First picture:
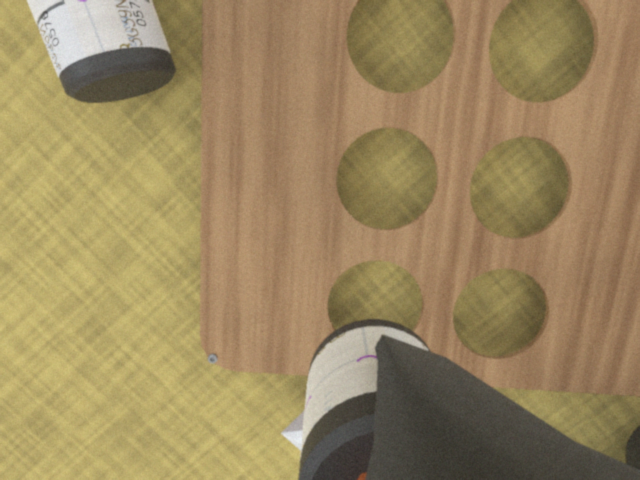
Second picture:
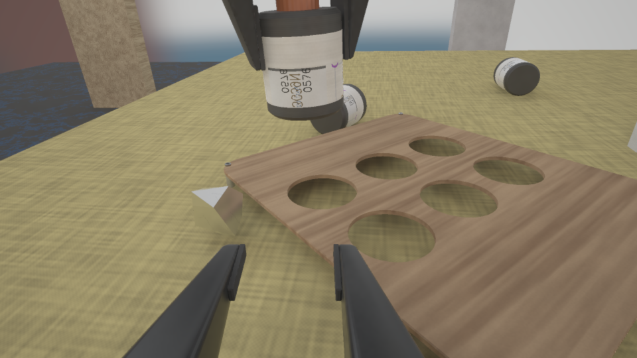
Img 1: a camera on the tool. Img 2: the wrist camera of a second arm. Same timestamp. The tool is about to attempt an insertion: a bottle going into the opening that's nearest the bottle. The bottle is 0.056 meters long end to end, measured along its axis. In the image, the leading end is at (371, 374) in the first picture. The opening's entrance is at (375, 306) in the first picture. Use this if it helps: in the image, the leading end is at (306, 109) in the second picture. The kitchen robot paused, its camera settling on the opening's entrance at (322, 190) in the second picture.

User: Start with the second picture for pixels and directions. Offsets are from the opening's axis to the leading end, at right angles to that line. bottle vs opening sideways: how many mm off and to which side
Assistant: 6.8 mm, left
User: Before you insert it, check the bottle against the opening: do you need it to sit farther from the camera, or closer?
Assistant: Closer
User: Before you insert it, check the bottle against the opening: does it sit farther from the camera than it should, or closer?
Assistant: Farther
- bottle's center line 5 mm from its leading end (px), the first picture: (373, 384)
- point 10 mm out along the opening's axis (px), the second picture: (321, 173)
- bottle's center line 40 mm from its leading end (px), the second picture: (298, 19)
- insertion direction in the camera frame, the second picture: [0.03, 0.89, 0.46]
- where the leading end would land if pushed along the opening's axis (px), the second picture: (309, 188)
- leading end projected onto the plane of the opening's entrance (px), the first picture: (359, 315)
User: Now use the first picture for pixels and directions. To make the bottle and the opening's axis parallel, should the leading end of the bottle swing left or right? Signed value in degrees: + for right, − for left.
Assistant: -1.3
